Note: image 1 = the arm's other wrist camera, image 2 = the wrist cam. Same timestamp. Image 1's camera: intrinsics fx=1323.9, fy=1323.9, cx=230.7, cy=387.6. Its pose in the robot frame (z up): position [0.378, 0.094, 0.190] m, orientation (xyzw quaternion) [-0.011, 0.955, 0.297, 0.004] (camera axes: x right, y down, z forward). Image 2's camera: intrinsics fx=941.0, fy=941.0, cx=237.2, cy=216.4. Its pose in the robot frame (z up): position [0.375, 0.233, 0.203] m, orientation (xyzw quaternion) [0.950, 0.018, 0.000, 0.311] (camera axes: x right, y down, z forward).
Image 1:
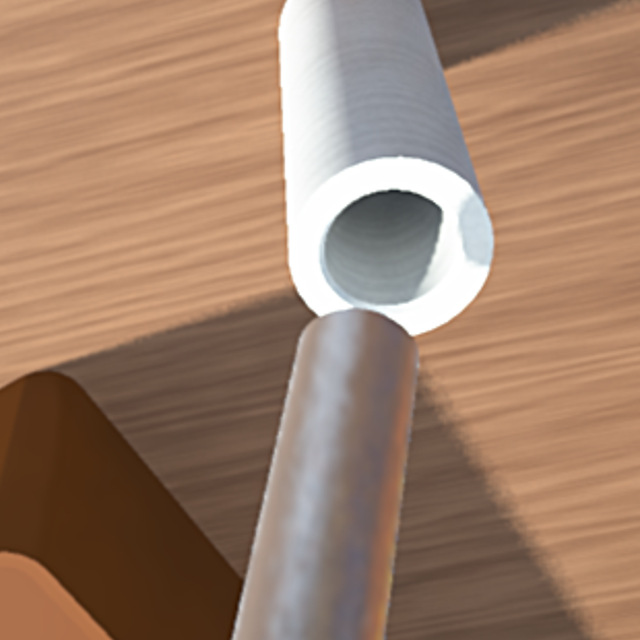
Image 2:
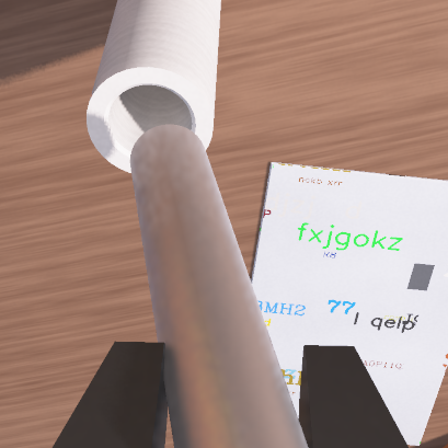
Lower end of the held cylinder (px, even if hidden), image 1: (360, 343)
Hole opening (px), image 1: (391, 251)
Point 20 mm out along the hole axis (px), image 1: (410, 363)
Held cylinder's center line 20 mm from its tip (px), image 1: (331, 507)
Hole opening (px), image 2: (149, 124)
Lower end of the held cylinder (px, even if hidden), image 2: (167, 156)
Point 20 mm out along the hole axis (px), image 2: (137, 197)
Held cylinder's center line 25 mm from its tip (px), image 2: (187, 236)
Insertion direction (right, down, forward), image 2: [0.01, -0.59, 0.81]
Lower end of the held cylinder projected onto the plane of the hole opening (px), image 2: (173, 111)
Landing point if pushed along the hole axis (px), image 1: (351, 273)
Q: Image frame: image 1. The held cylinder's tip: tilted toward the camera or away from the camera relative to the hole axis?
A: Toward
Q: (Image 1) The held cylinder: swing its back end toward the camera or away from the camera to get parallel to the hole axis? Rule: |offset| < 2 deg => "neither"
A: Toward
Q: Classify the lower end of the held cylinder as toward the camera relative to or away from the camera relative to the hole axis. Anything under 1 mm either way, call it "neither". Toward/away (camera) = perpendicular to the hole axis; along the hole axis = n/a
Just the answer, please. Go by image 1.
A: Away
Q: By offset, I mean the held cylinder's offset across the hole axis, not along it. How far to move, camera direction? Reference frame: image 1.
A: 1.7 mm toward the camera.
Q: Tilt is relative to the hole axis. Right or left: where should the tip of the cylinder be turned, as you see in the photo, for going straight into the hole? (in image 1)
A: left
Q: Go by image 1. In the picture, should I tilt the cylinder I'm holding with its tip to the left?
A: Yes
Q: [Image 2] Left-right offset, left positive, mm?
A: -3.3 mm
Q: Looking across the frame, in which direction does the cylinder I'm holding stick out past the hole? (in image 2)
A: To the right.
